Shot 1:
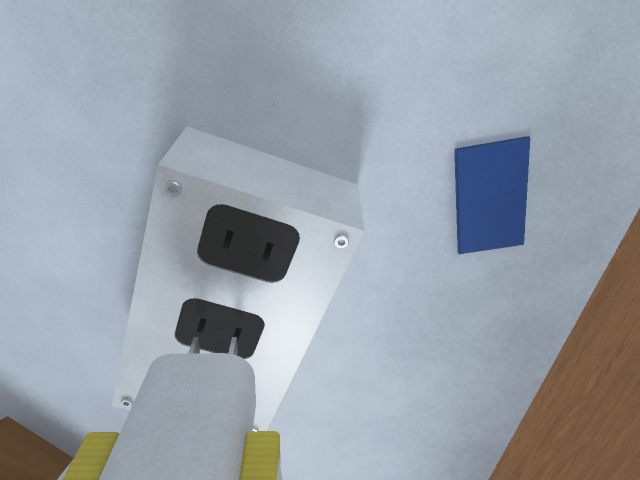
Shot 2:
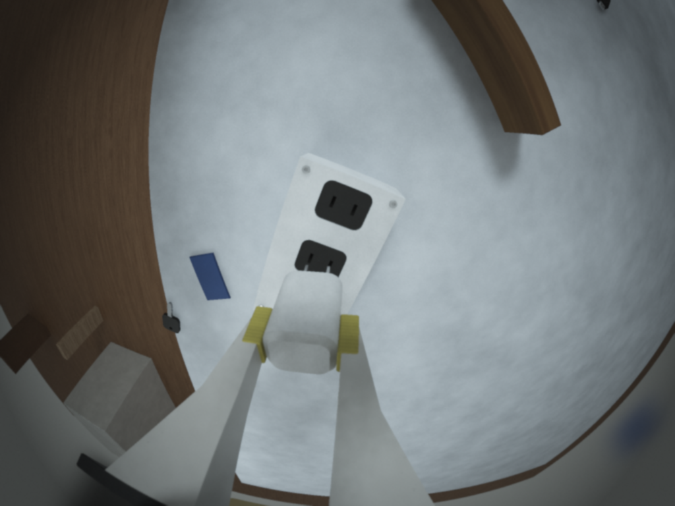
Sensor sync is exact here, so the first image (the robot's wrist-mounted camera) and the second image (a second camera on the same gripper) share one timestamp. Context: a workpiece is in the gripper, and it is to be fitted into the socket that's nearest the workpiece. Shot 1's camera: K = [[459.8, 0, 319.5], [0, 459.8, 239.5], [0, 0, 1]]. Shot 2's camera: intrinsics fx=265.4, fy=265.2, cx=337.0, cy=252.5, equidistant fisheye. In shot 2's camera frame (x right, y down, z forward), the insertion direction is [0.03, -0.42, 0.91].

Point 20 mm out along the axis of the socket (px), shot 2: (316, 278)
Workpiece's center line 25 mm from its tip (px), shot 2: (311, 297)
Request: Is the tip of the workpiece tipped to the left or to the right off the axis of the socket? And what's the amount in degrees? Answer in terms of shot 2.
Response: 0.5 degrees right
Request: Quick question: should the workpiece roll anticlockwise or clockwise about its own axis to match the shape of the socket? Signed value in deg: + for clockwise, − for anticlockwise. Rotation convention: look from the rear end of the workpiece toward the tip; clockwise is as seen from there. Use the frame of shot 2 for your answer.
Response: +19.0
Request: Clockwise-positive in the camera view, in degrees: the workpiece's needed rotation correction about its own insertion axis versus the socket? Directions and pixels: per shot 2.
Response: 19.0°
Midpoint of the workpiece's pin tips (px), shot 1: (216, 343)
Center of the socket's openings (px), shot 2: (320, 261)
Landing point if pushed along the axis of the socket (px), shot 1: (220, 327)
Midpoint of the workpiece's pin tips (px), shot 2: (317, 269)
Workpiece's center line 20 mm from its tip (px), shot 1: (204, 386)
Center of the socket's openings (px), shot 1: (219, 330)
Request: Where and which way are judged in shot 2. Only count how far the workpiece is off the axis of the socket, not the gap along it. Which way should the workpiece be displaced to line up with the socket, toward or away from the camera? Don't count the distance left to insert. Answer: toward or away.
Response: toward
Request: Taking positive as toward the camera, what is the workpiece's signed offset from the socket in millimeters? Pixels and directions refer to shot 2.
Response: -1 mm
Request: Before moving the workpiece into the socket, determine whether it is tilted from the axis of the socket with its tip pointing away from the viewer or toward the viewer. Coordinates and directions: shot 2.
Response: Toward
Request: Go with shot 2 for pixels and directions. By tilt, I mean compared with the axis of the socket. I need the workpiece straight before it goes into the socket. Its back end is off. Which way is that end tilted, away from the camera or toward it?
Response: Away from the camera.
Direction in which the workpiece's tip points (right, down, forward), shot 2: [0.06, -0.52, 0.85]
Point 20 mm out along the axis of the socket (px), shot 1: (207, 374)
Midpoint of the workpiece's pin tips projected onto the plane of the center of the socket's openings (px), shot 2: (319, 263)
